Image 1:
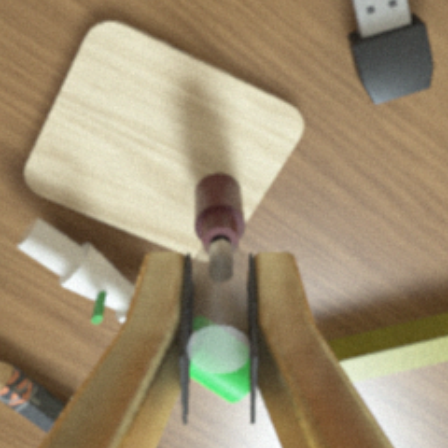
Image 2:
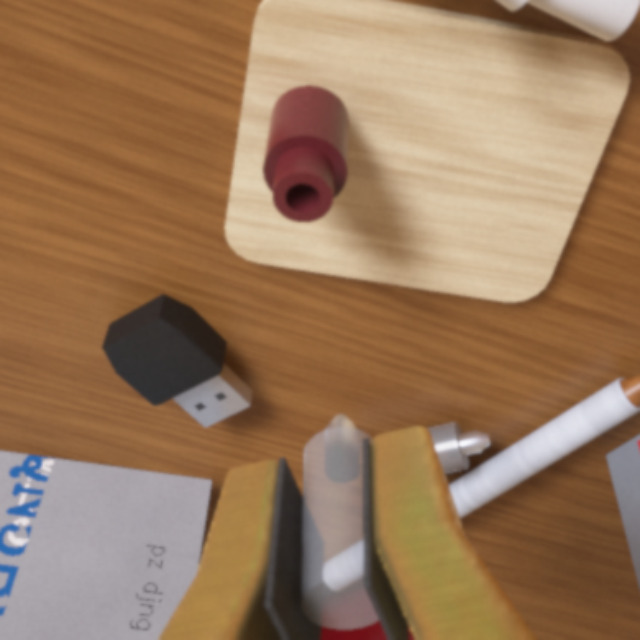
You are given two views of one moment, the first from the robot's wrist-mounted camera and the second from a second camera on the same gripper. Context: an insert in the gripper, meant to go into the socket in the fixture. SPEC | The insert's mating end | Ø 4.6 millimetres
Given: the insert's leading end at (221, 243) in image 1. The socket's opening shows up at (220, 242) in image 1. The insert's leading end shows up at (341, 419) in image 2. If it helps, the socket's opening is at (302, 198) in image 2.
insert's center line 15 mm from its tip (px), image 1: (220, 294)
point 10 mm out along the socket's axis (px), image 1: (221, 268)
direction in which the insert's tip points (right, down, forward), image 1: [0.01, -0.42, 0.91]
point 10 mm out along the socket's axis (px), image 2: (299, 238)
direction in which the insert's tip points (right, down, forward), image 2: [-0.02, -0.60, 0.80]
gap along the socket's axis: 27.0 mm
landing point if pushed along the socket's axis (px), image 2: (344, 292)
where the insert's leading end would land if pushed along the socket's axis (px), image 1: (217, 174)
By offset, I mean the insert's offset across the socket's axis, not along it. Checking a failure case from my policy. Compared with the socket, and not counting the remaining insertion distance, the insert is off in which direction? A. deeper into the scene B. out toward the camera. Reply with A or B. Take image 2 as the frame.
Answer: A
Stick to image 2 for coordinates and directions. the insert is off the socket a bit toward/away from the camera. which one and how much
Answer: away, 17.6 mm
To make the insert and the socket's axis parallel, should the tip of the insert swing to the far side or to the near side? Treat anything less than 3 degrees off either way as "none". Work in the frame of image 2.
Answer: none
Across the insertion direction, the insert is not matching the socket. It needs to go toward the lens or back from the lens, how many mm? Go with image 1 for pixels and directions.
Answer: Back from the lens, 19.0 mm.
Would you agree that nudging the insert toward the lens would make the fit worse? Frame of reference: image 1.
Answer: Yes
